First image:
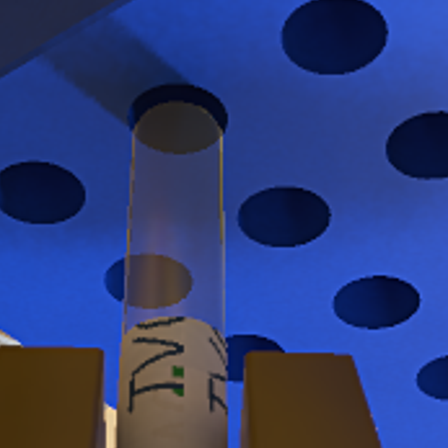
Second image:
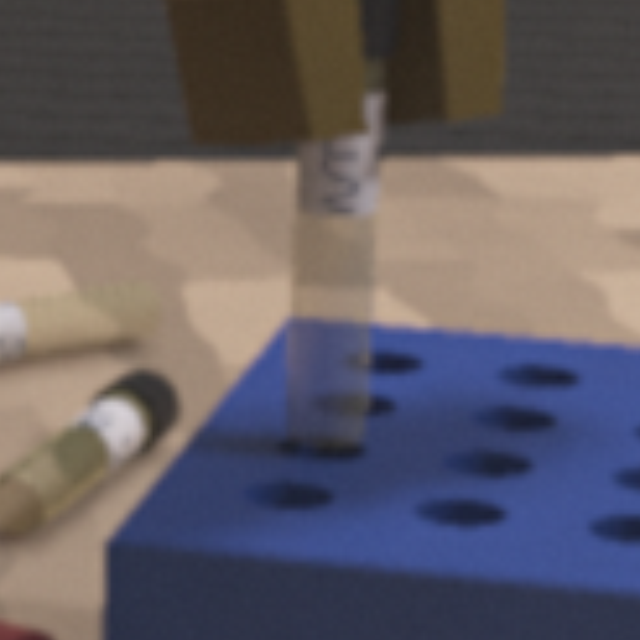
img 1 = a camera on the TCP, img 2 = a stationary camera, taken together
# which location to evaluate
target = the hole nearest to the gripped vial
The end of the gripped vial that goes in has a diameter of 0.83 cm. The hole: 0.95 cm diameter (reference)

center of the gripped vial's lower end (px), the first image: (177, 130)
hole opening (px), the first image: (177, 119)
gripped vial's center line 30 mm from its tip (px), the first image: (172, 408)
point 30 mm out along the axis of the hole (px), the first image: (169, 394)
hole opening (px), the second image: (322, 448)
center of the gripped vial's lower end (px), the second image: (324, 437)
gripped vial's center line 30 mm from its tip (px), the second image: (339, 154)
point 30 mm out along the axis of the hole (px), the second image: (336, 166)
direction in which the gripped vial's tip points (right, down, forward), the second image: [-0.02, 0.93, 0.37]
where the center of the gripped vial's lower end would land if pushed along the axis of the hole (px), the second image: (323, 448)
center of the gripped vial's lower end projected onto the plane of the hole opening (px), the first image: (177, 121)

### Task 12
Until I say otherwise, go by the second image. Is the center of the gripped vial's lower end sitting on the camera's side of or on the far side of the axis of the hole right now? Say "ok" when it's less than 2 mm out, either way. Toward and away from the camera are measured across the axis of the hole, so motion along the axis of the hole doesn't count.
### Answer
ok

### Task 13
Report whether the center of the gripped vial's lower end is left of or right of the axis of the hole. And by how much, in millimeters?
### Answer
right, 0.1 mm
